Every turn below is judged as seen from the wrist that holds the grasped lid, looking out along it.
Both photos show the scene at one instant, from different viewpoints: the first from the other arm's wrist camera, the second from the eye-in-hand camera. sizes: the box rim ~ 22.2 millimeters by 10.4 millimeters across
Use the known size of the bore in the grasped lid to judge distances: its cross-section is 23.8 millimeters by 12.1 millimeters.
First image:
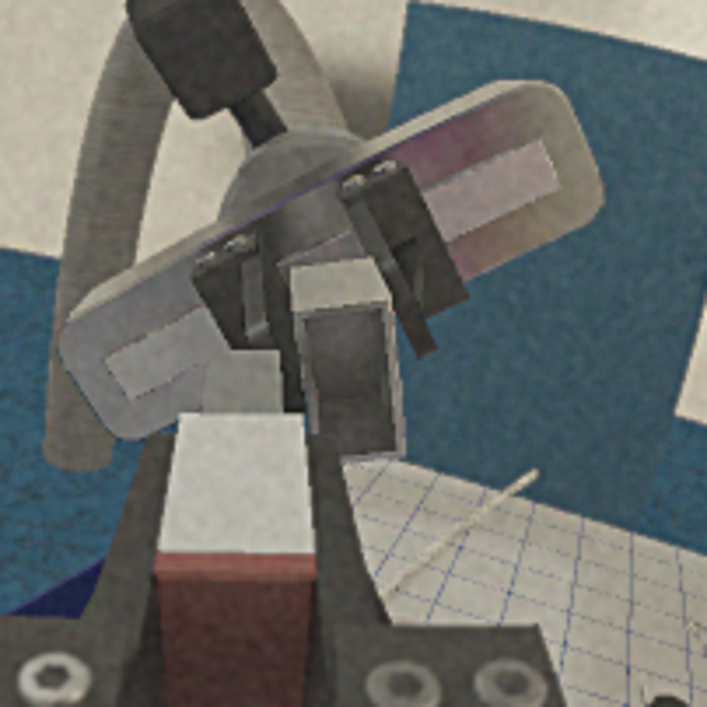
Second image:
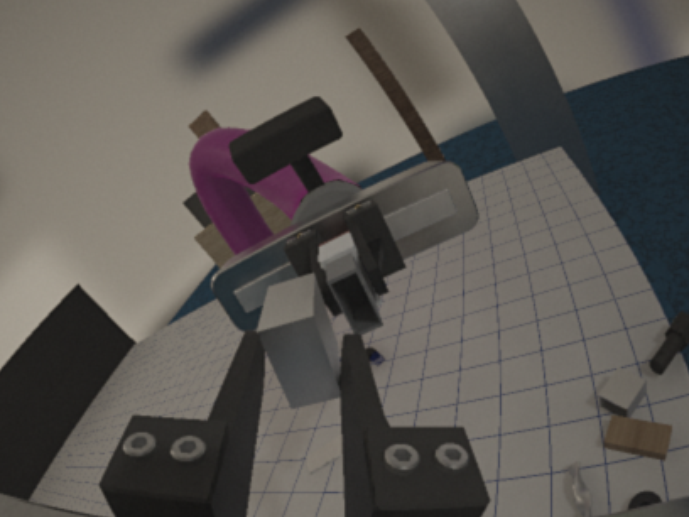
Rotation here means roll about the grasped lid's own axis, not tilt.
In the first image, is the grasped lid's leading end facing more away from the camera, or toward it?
Toward
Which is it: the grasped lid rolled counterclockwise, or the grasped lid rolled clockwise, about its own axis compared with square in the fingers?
Counterclockwise
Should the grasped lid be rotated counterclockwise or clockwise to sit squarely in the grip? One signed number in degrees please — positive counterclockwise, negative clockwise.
-20
